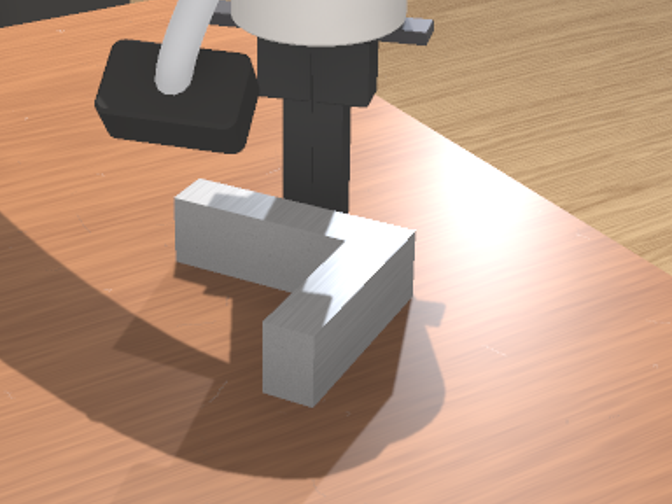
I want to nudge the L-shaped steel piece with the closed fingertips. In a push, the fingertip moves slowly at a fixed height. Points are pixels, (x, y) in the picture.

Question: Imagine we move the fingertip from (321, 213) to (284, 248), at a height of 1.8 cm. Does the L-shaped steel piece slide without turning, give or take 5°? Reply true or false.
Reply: false
